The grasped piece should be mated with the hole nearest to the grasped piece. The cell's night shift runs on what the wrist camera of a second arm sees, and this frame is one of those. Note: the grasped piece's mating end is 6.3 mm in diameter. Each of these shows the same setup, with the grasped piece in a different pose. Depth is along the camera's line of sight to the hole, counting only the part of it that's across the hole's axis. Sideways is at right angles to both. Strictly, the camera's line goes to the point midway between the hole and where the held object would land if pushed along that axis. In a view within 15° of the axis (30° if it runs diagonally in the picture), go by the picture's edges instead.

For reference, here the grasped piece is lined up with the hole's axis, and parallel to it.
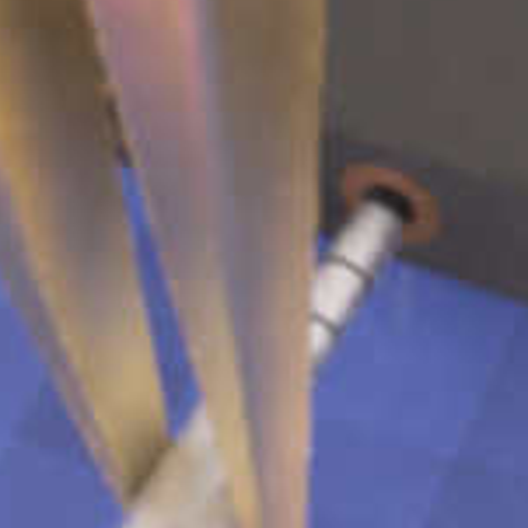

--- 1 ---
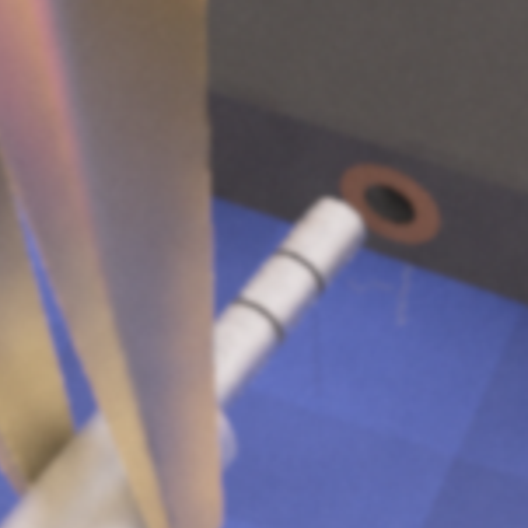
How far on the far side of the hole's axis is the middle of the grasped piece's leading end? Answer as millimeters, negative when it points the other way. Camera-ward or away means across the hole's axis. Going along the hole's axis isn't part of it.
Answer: -10.2

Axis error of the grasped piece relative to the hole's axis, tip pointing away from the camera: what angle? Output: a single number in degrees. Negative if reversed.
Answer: 3

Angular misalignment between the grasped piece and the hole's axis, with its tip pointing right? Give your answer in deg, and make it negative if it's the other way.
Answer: 6

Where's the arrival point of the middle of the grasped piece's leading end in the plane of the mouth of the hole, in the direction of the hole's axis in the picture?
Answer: (391, 141)

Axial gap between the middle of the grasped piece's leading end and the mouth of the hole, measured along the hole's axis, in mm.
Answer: 11.6 mm

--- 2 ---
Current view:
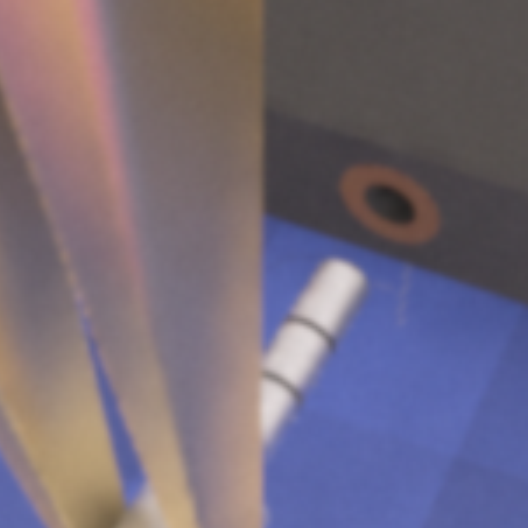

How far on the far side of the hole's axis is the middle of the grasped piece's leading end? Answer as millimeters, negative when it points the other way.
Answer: 0.0

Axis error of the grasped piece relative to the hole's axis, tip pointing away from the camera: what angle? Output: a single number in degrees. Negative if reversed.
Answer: 0

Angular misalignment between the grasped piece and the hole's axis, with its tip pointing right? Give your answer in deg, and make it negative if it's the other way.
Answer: 0

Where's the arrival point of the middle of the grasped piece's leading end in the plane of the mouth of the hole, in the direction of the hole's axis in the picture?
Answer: (389, 204)

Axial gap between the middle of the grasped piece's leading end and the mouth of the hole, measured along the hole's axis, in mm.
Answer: 10.8 mm
